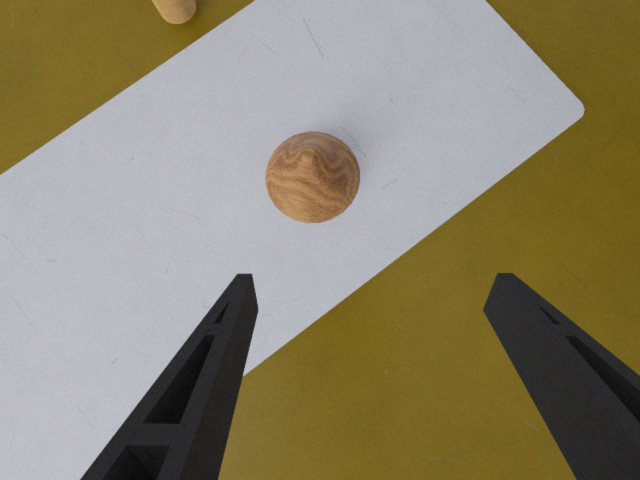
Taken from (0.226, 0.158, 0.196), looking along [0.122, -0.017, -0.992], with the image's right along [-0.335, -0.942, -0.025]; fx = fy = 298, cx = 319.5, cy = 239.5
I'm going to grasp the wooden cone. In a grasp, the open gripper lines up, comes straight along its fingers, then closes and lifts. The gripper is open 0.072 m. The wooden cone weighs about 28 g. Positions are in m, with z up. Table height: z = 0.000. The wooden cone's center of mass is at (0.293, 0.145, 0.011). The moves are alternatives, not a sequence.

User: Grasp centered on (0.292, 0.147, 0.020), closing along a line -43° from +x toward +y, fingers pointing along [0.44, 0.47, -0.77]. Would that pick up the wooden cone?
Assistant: No

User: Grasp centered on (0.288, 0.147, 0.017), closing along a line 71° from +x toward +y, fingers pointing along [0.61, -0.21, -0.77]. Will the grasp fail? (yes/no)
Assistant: yes
